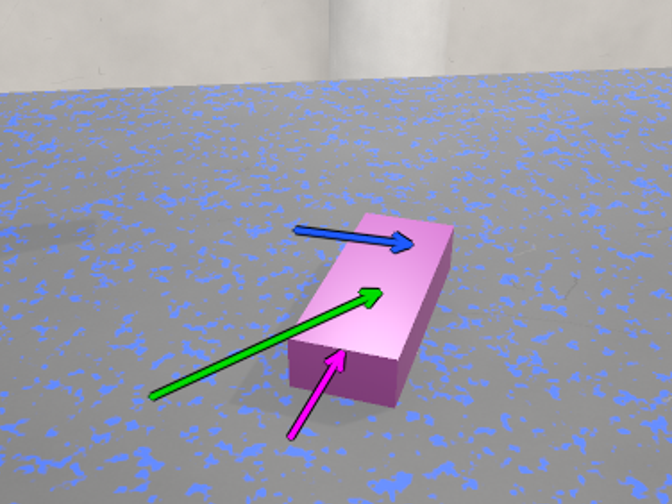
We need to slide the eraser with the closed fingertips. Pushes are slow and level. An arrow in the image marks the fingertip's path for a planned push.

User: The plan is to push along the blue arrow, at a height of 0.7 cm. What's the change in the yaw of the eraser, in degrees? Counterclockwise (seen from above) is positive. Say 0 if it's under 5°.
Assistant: -27
